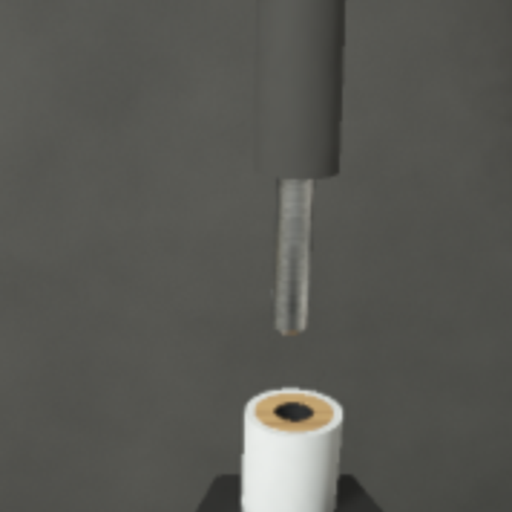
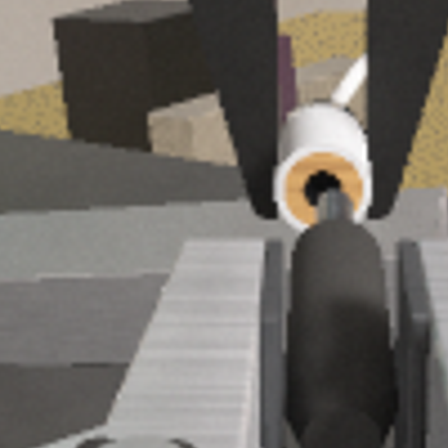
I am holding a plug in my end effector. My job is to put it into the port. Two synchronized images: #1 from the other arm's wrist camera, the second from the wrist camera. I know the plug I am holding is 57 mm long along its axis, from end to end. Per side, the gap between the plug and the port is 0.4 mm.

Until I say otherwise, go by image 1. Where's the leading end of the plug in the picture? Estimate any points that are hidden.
[289, 329]

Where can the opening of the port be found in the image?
[294, 412]

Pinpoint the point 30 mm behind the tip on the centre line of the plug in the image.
[299, 54]

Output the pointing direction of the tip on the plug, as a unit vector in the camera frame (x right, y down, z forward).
[-0.01, 0.97, 0.23]

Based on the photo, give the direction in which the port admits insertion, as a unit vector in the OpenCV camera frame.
[-0.01, 0.97, 0.24]

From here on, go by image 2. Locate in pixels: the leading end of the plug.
[335, 205]

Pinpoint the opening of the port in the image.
[323, 190]

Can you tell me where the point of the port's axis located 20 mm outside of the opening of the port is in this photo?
[324, 245]

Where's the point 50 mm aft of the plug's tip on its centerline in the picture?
[340, 402]

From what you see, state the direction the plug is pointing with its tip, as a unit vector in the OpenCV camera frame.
[0.00, -0.21, 0.98]

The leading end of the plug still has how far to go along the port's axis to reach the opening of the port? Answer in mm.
11.3 mm

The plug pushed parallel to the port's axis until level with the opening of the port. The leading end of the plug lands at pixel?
[333, 176]

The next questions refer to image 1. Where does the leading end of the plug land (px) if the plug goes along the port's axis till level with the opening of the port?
[284, 419]

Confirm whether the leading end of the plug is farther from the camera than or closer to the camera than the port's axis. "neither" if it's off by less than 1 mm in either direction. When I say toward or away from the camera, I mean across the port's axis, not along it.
Closer

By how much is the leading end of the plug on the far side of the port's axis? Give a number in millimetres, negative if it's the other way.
-1.8

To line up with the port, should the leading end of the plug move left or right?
Right

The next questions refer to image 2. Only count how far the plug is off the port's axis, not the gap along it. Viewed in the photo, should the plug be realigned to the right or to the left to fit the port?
Left

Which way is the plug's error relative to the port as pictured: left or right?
Right
